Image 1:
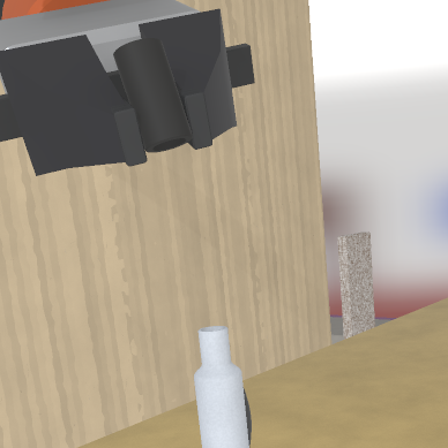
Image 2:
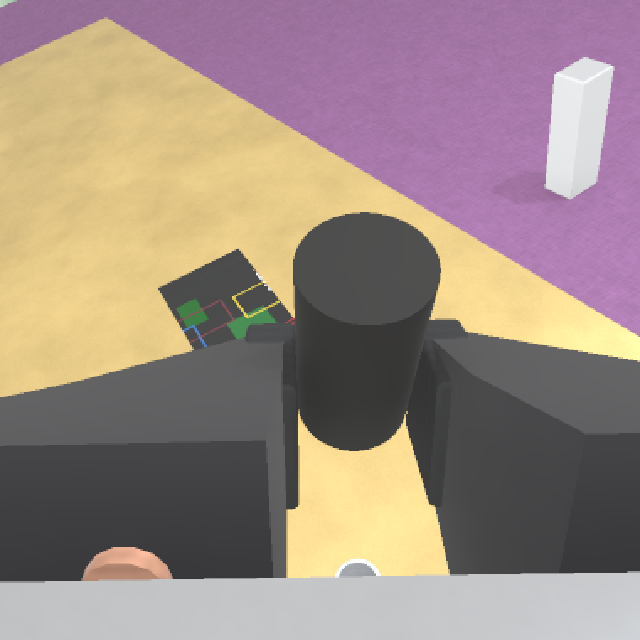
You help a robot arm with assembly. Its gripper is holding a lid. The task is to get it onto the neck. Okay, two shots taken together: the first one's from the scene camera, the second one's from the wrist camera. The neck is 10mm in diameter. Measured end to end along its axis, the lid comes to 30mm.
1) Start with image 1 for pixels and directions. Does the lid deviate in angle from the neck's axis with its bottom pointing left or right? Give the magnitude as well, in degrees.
Right, 12°

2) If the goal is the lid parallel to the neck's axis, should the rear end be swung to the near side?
Yes

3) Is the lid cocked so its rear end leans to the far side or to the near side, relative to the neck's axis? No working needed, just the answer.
Far side

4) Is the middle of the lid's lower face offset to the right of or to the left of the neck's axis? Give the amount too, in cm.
Left, 0.7 cm

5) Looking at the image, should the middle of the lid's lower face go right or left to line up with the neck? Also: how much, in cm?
Right, 0.7 cm

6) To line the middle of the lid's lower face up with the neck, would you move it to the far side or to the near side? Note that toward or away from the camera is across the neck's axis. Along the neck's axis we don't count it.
Far side

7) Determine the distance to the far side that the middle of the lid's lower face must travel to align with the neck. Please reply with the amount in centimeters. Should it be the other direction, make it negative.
0.2

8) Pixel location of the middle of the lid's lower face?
[169, 144]

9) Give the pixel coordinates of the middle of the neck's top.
[212, 328]

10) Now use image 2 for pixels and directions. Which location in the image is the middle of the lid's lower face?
[351, 402]

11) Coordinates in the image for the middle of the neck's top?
[357, 580]

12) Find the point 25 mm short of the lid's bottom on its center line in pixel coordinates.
[363, 293]

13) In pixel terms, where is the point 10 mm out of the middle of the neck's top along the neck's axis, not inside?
[350, 560]

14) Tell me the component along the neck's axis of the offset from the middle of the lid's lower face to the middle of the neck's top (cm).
6.0 cm

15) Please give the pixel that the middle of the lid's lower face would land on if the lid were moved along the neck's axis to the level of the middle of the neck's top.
[392, 575]

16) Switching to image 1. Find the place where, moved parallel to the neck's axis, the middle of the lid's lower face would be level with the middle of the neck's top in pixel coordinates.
[191, 332]
